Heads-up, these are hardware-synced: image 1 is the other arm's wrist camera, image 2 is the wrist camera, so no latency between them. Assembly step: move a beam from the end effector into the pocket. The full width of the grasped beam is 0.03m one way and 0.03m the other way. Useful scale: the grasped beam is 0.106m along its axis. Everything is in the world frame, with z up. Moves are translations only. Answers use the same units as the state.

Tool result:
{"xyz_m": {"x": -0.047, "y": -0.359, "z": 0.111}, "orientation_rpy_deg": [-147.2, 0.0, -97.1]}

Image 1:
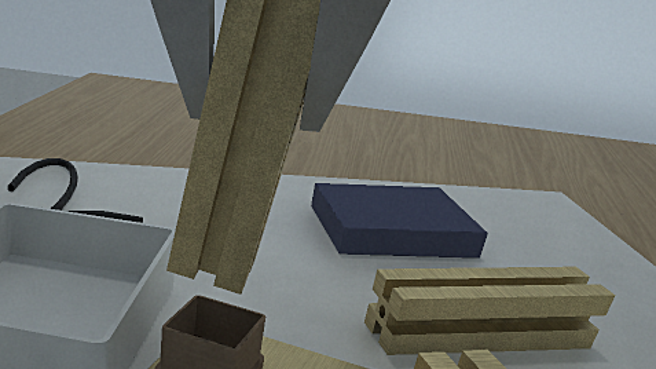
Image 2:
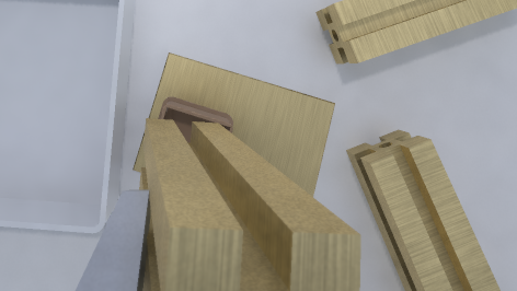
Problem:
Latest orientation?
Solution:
[-147.2, 0.0, -97.1]
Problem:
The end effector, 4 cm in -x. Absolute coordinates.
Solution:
{"x": -0.087, "y": -0.359, "z": 0.111}
